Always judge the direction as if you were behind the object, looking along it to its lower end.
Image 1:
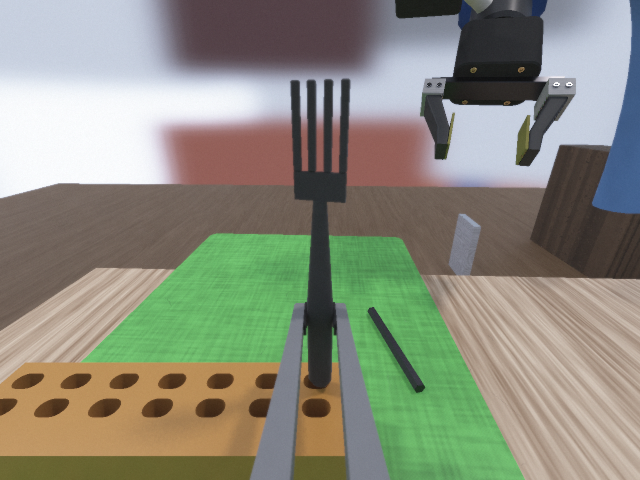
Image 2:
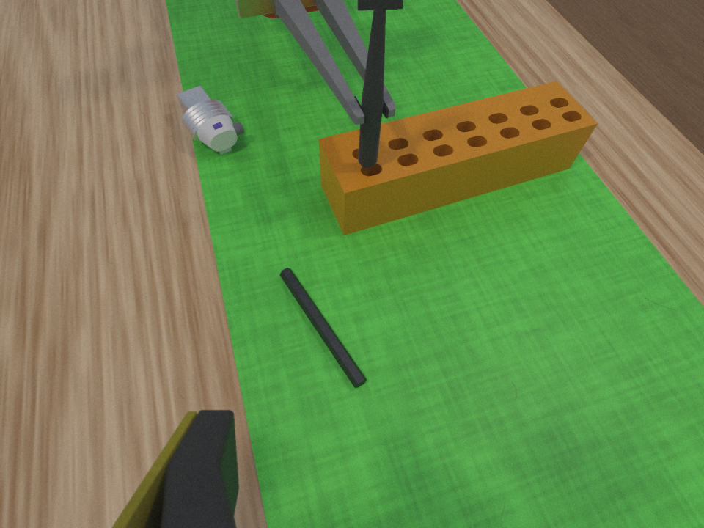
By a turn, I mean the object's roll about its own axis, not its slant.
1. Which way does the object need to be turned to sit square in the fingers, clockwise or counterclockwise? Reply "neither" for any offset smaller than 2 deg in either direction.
counterclockwise
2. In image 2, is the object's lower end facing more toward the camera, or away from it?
away
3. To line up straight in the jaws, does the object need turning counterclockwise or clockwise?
counterclockwise
